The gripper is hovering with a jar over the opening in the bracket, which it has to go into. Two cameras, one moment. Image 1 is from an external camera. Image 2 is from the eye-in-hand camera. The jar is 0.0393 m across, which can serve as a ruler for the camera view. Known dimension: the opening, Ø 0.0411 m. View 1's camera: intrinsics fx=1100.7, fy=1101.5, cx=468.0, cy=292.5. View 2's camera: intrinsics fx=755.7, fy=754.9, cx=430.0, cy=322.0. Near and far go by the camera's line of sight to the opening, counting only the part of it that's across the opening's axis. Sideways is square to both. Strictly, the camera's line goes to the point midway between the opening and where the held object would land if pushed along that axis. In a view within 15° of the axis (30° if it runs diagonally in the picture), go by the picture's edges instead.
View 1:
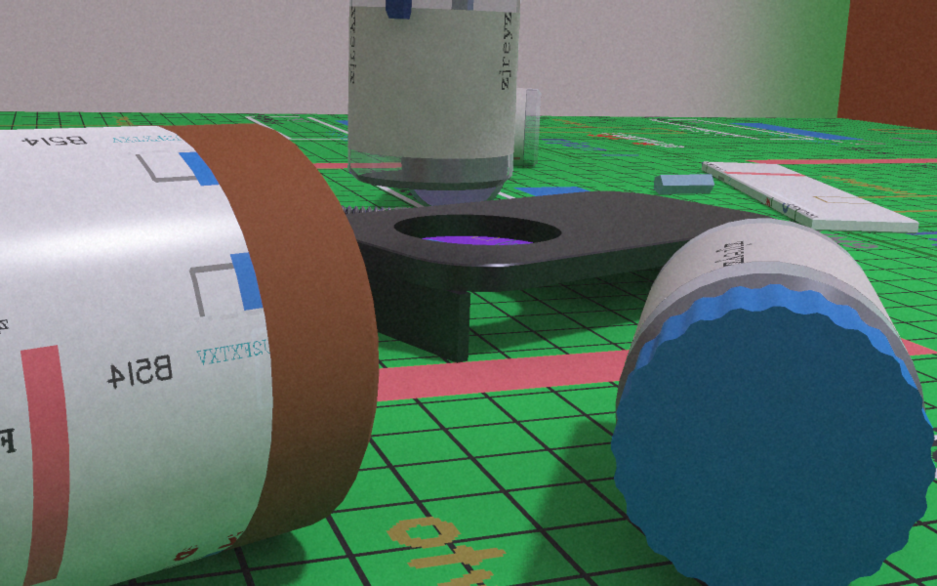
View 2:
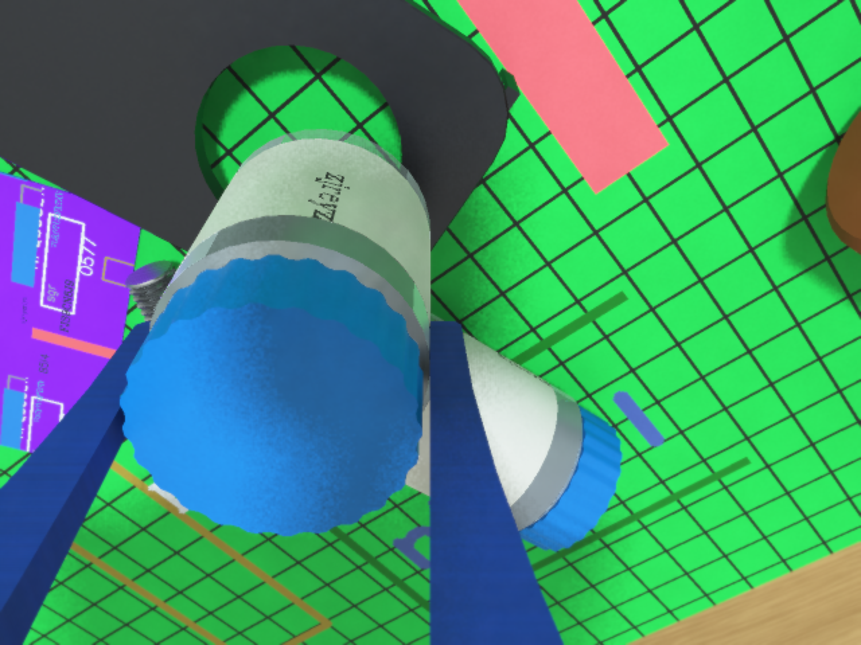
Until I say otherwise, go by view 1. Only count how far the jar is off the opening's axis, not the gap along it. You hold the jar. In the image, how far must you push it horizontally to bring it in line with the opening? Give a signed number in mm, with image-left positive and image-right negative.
-11.9 mm
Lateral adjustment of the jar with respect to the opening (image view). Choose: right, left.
Right
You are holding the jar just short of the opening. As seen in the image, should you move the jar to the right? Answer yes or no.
Yes
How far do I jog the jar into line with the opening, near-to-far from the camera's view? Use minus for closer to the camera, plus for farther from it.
+3.0 mm
